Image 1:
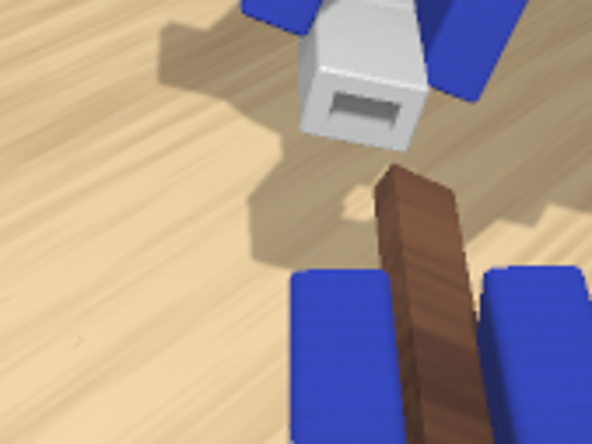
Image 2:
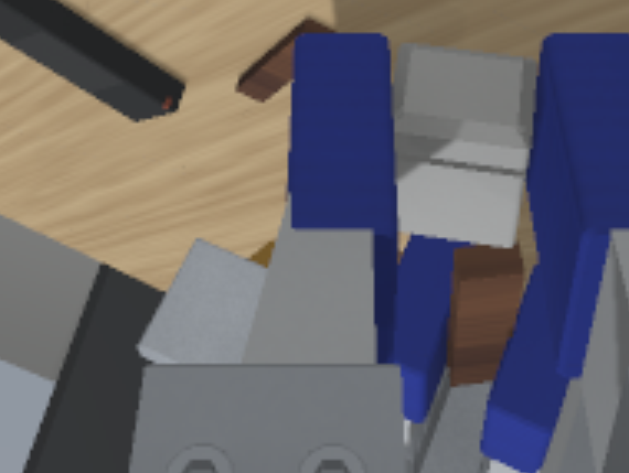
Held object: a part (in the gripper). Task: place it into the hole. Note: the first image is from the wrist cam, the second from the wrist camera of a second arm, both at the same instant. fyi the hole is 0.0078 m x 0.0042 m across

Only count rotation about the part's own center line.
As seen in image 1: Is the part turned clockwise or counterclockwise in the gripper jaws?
Clockwise

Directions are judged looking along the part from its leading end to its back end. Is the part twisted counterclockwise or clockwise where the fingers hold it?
Counterclockwise

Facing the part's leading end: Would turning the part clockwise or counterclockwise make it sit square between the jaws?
Clockwise

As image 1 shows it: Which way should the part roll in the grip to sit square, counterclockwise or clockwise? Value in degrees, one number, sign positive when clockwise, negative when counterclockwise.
-30
